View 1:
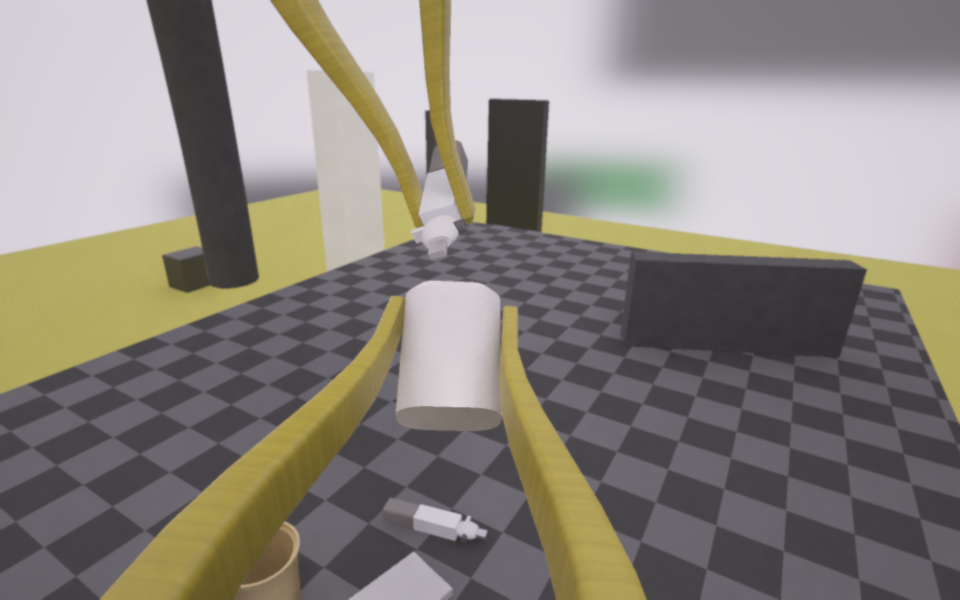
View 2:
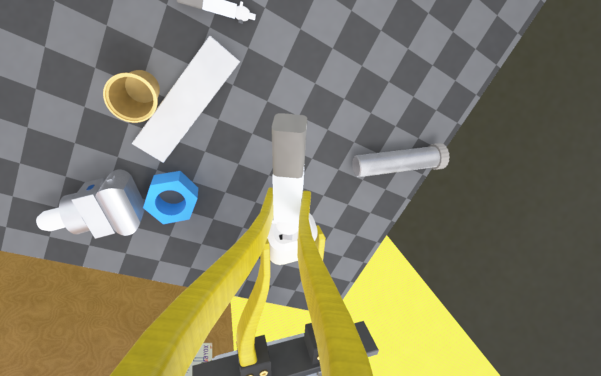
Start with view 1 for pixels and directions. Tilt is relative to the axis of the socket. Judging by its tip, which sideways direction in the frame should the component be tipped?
Right
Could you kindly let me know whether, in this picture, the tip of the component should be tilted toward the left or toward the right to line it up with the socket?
The tip should be tilted toward the right.
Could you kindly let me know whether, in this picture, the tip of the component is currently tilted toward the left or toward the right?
The tip is tilted toward the left.
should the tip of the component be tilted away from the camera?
yes
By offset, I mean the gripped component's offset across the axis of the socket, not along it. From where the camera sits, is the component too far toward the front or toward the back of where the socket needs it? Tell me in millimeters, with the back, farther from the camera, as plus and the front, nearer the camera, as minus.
-3 mm
